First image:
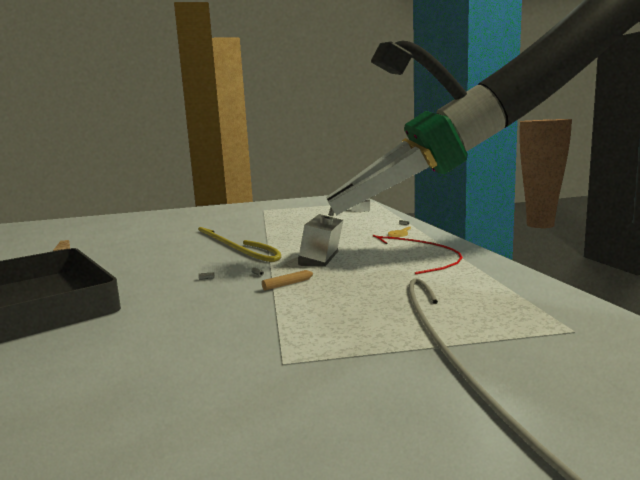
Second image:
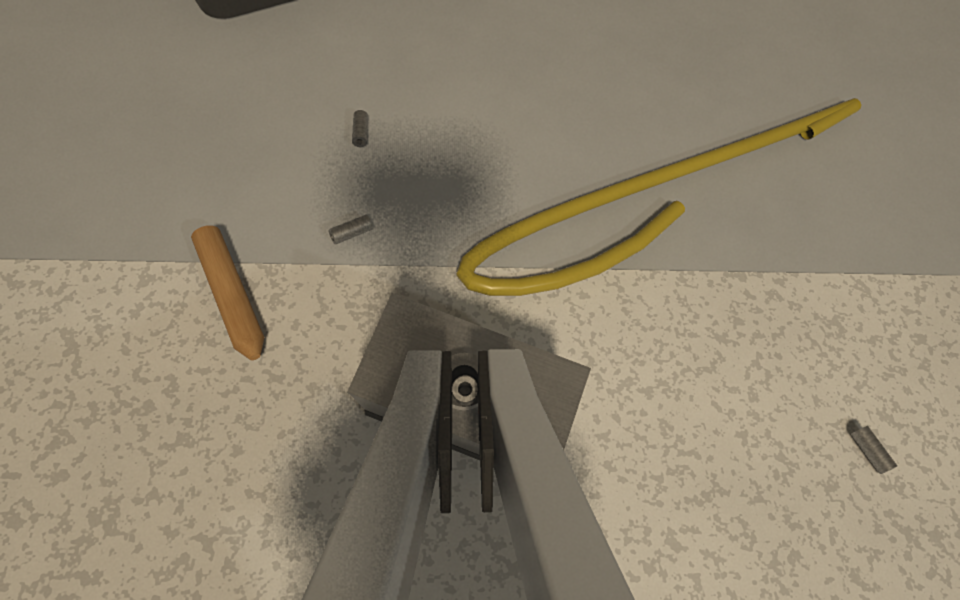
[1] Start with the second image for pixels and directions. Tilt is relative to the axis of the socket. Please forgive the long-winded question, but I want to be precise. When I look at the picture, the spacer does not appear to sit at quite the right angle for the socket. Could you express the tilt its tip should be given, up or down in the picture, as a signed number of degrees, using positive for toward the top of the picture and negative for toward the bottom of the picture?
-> -5.7°

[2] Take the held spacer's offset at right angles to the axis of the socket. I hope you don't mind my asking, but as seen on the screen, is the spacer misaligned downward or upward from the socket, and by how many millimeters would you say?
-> Downward, 4.1 mm

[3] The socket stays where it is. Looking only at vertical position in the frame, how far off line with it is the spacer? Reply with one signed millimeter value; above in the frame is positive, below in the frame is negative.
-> -4.1 mm

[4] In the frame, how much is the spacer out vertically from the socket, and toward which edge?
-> 4.1 mm, toward the bottom edge
